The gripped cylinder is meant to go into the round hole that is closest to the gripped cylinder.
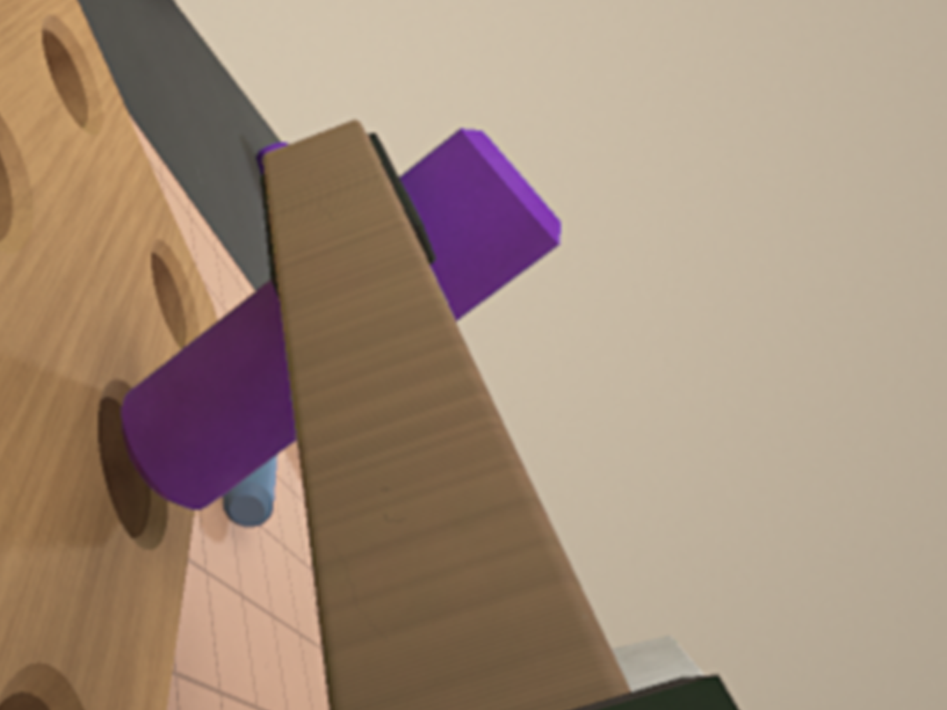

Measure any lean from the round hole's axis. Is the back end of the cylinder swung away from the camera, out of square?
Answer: No
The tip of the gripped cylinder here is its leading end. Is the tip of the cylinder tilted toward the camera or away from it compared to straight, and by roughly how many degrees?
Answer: Away from the camera, 9°
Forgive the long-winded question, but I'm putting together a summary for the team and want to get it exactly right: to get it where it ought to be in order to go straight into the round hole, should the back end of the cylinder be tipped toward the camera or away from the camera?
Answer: Away
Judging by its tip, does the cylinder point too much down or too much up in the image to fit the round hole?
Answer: down
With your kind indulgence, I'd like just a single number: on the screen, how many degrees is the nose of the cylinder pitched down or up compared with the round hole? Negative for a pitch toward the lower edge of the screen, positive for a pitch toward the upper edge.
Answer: -18°
